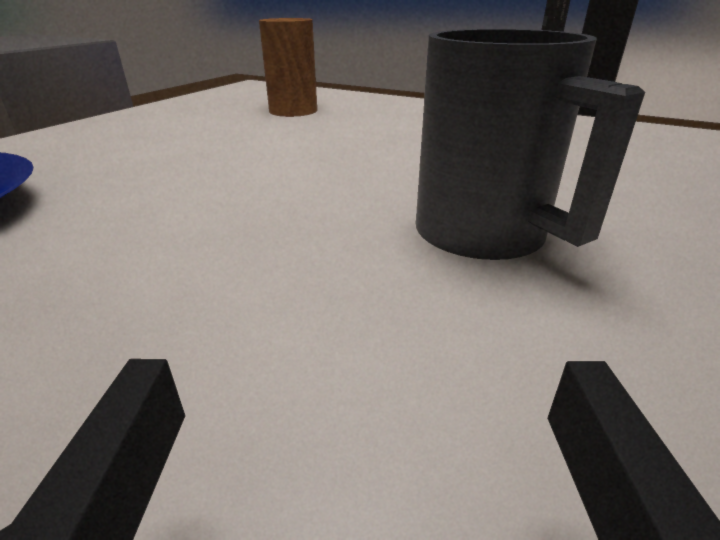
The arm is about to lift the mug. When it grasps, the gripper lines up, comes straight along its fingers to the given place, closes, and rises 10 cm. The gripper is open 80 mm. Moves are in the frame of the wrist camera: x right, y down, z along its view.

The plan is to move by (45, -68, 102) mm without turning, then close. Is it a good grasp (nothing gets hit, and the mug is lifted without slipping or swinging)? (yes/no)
no

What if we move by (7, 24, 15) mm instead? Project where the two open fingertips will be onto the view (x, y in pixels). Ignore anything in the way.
(230, 469) and (557, 472)

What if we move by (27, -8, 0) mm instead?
(304, 353) and (684, 354)

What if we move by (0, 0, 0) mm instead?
(178, 389) and (557, 391)

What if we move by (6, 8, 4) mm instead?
(212, 420) and (575, 422)

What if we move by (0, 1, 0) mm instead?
(177, 395) and (556, 397)

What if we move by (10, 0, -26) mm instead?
(173, 434) and (696, 437)
